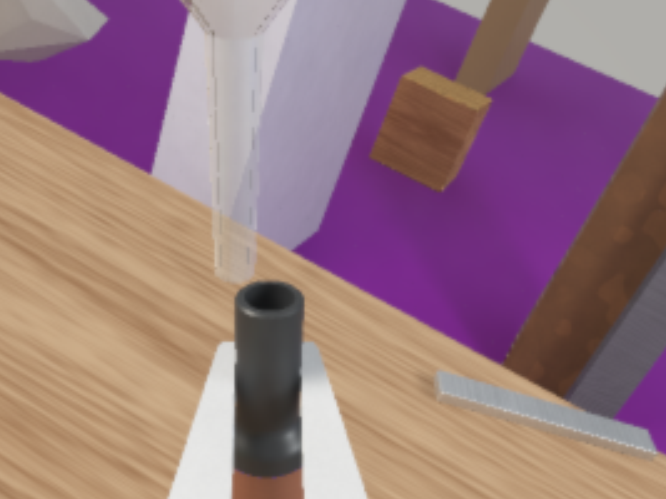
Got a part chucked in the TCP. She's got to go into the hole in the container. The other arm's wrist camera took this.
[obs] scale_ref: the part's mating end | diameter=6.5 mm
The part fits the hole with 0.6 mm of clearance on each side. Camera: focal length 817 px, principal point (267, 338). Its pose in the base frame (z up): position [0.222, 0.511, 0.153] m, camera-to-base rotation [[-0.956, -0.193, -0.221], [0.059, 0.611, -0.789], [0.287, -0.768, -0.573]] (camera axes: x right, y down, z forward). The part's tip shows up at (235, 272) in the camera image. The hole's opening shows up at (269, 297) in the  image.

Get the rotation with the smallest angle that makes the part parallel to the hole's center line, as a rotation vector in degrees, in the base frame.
[0, 0, 0]

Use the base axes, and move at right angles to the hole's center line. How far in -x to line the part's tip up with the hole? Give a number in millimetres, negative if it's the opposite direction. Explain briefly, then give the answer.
Move right ≈ 4.9 mm, along [-0.96, 0.05, 0.27]
Move away from the camera ≈ 11.9 mm, along [-0.06, -1.00, -0.03]
x: 4.9 × -0.96 + 11.9 × -0.06 = -5.4 mm
So: 5.4

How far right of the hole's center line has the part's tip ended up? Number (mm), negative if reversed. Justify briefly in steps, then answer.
Tip at (235, 272), hole at (269, 297)
Gap along the axis ≈ 11.3 mm
Pushed straight in, it lands at (235, 342)
Its miss has a component of 33.9 px left
Scale that way ≈ 6.85 px/mm
Offset = 33.9 / 6.85 = 4.9 mm
So: -4.9

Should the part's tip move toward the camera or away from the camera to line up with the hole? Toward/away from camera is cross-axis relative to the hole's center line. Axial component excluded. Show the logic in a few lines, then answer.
Tip at (235, 272), hole at (269, 297)
Gap along the axis ≈ 11.3 mm
Pushed straight in, it lands at (235, 342)
Its miss has a component of 45.7 px toward the camera
Scale that way ≈ 3.83 px/mm
Offset = 45.7 / 3.83 = 11.9 mm
So: Away

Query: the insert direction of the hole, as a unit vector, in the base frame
[-0.27, 0.04, -0.96]

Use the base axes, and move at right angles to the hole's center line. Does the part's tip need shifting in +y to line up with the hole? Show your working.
Move right ≈ 4.9 mm, along [-0.96, 0.05, 0.27]
Move away from the camera ≈ 11.9 mm, along [-0.06, -1.00, -0.03]
y: 4.9 × 0.05 + 11.9 × -1.0 = -11.7 mm
So: No

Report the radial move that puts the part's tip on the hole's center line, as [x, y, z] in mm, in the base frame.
[-5.5, -11.7, 1.0]
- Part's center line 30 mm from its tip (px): (234, 39)
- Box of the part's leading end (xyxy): [215, 262, 254, 282]
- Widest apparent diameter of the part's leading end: 39 px
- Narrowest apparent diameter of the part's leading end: 20 px
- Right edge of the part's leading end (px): (254, 272)
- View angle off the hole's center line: 58°
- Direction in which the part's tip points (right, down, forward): [-0.02, 0.82, 0.58]
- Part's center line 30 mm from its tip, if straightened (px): (233, 39)
